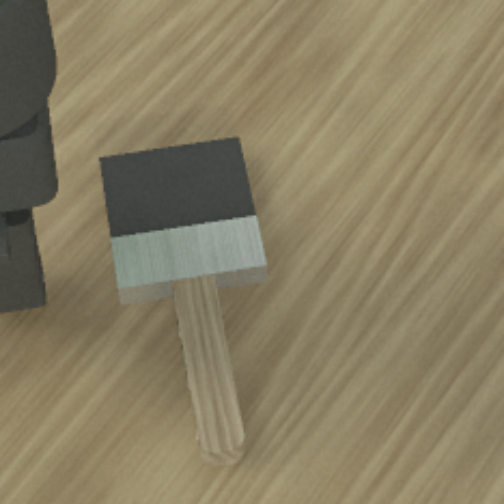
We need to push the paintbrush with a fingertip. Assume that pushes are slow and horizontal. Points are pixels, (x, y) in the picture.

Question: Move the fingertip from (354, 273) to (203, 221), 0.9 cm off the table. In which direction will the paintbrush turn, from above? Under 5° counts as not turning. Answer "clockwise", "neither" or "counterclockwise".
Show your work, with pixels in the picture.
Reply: In the picture, it goes mostly left.
The center of mass is at (189, 263).
The push's line passes above the center of mass.
Pushing left, above the center of mass, turns it counterclockwise.
Answer: counterclockwise
